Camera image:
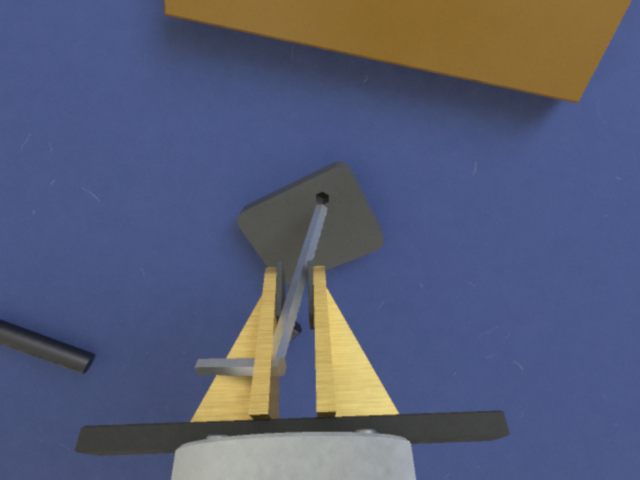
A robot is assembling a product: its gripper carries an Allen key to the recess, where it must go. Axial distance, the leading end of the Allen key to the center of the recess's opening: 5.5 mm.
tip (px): x=321, y=208
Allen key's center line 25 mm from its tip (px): x=308, y=252
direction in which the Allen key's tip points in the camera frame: [0.19, -0.69, 0.70]
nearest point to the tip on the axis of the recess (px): x=321, y=204
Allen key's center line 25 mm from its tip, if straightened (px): x=315, y=240
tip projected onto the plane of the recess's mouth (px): x=322, y=203
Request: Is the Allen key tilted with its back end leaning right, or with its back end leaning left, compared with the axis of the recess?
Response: left
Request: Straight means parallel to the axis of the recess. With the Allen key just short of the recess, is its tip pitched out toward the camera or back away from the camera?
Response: Out toward the camera
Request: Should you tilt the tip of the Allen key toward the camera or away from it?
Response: away
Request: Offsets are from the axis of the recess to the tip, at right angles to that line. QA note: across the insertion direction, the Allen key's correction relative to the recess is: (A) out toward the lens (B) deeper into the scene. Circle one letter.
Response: A
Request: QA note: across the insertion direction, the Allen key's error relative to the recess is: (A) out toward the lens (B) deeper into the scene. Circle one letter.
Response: B
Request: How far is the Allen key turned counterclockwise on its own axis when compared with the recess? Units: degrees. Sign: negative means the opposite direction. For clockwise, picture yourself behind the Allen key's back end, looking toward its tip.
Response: -10
